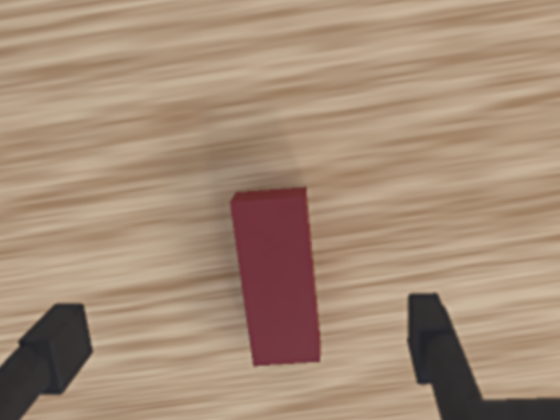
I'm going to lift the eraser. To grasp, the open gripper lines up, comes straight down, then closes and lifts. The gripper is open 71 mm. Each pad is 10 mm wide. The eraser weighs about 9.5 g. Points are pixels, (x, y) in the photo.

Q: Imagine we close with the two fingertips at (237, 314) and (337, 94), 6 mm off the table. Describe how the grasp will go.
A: A finger hits the eraser on the way in.
